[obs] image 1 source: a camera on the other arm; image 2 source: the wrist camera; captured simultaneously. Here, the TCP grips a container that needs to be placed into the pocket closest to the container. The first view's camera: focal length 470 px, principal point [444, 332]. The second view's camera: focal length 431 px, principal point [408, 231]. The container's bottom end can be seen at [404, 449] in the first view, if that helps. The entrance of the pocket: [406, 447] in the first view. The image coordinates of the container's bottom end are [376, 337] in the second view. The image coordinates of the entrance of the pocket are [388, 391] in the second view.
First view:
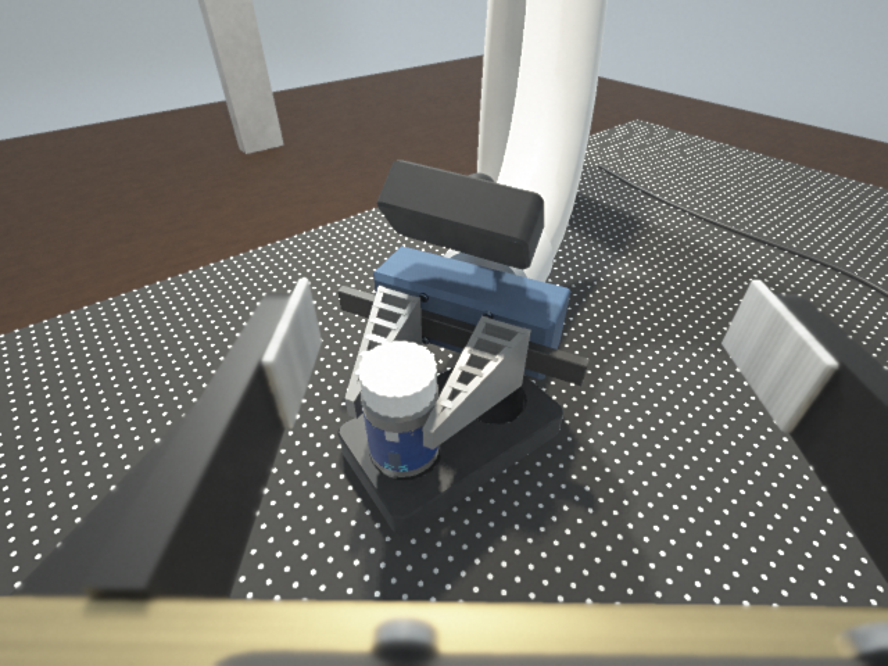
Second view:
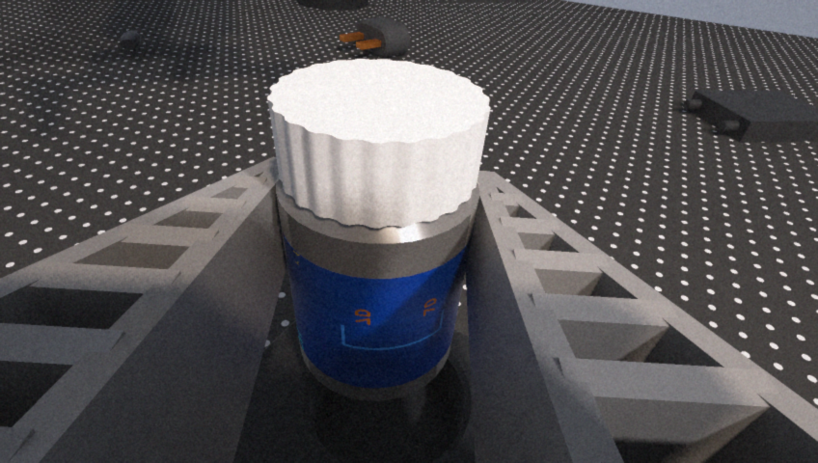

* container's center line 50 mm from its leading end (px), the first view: [398, 374]
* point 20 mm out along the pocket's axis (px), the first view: [404, 421]
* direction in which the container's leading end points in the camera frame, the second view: [-0.06, 0.78, 0.62]
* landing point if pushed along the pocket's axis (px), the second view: [376, 363]
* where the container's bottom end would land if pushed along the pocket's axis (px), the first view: [405, 460]
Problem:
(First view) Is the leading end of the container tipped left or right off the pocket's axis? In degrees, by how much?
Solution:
0.0°
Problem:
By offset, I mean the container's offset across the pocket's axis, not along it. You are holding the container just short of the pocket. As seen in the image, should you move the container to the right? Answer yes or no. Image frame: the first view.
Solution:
Yes
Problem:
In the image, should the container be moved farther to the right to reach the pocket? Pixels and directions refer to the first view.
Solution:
Yes
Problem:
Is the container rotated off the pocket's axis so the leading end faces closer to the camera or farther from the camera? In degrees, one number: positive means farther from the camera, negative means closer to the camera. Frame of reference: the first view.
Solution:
0.0
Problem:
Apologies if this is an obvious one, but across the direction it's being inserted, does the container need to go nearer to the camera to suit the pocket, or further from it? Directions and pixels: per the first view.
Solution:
further
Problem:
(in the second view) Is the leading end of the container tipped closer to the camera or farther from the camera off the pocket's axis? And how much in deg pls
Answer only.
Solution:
0.0°
